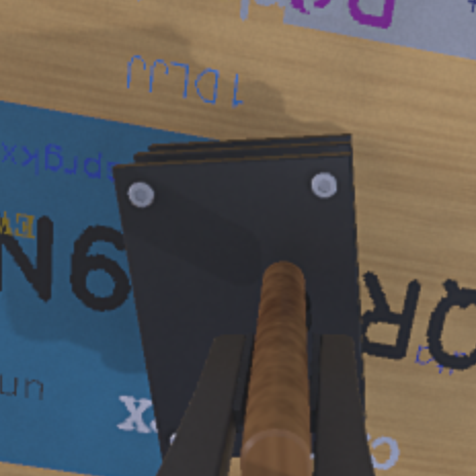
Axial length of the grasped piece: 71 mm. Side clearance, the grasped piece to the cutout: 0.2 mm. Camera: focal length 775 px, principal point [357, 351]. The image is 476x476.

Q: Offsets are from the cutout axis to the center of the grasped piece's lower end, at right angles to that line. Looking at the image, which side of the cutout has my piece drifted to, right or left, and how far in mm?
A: Left, 2.4 mm
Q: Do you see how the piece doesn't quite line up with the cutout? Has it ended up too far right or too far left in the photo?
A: It's ended up too far left.
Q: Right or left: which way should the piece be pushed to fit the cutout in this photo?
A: It should be pushed to the right.
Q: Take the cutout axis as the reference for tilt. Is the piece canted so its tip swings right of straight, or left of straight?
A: Left
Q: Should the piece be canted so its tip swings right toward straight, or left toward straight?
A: Right
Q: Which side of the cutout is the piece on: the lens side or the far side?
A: the lens side
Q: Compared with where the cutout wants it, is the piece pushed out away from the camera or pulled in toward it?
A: Pulled in
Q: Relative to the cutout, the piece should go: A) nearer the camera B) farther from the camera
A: B
